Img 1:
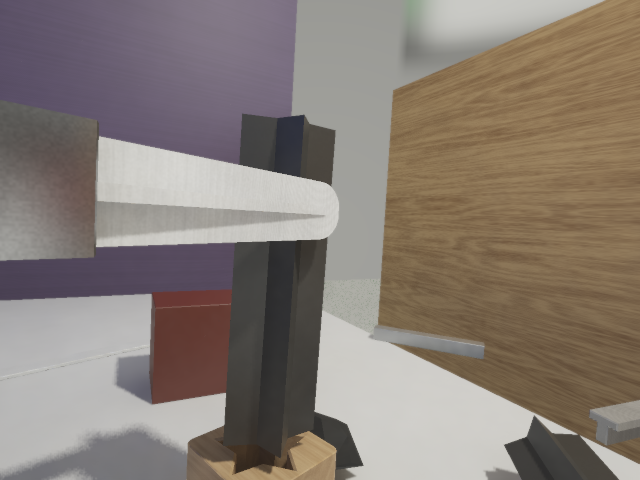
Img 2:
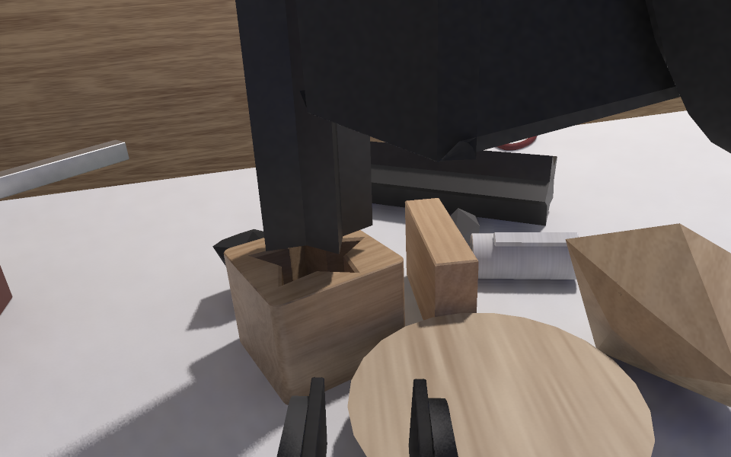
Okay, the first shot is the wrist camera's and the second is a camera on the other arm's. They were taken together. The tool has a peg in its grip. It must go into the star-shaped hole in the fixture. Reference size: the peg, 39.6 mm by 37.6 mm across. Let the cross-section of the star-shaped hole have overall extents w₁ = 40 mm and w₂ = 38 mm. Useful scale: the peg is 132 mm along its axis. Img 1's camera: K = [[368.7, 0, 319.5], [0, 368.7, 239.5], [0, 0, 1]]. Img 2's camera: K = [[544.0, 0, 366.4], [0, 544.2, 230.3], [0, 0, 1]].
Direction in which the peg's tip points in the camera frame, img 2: [0.03, 0.91, 0.42]

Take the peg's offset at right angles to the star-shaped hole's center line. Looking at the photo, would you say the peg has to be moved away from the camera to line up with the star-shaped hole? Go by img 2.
No

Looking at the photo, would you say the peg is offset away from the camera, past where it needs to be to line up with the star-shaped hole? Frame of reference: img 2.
Yes
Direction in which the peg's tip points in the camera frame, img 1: [-0.07, 0.99, 0.07]
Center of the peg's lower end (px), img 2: (314, 230)
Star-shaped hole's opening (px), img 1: (262, 445)
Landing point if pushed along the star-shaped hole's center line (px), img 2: (316, 252)
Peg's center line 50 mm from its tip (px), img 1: (273, 317)

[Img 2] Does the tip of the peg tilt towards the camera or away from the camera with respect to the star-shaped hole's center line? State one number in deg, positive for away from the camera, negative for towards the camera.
-1

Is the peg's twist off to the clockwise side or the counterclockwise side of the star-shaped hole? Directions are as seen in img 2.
clockwise

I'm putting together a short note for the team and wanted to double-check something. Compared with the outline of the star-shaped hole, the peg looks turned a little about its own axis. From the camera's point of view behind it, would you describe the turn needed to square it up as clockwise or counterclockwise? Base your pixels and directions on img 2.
Counterclockwise
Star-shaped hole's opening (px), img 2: (310, 254)
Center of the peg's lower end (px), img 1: (266, 428)
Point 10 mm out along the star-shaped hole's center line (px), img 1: (263, 423)
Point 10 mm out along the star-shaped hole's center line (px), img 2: (308, 229)
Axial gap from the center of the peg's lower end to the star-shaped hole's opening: 8.6 mm
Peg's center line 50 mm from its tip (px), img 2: (302, 86)
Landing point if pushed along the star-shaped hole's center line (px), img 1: (265, 447)
